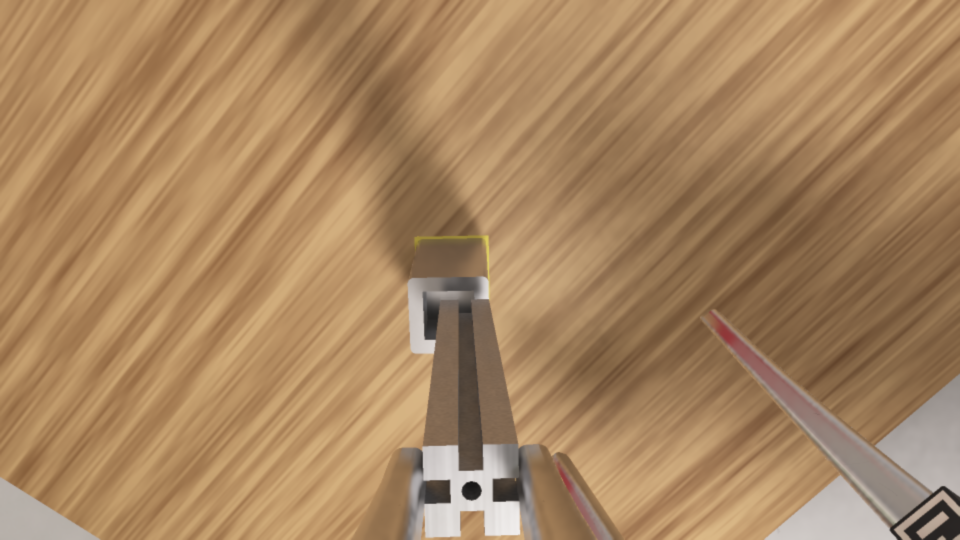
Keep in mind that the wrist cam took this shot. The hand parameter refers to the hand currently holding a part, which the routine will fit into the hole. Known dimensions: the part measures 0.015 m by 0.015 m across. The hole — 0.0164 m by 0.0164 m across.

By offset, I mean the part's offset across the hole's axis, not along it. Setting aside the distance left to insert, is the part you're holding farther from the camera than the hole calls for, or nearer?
Nearer
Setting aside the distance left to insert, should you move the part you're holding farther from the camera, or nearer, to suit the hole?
Farther
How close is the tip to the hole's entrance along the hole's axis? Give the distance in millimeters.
9.2 mm
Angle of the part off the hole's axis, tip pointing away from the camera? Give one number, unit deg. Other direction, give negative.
8
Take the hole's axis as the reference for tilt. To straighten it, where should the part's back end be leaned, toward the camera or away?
It should be leaned away from the camera.
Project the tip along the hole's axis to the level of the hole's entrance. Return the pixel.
(465, 313)
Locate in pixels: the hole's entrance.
(449, 315)
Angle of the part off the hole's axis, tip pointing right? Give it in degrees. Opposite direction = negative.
0
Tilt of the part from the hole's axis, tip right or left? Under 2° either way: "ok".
ok
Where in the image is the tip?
(465, 323)
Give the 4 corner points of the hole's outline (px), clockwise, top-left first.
(422, 291), (474, 290), (475, 339), (424, 340)
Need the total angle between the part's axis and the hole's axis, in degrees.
9°
